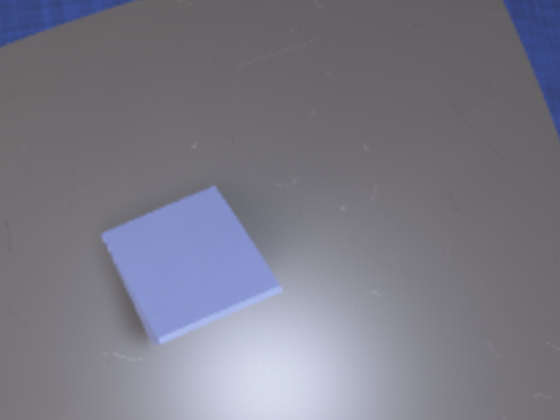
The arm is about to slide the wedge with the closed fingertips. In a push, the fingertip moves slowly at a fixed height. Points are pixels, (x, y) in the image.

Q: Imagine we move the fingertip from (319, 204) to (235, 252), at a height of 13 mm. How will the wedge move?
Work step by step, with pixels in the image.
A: In the image, it goes mostly left.
The center of mass is at (194, 276).
The push's line passes through the center of mass.
Pushing left, through the center of mass, slides it with almost no turn.
Answer: It slides along with almost no turn.
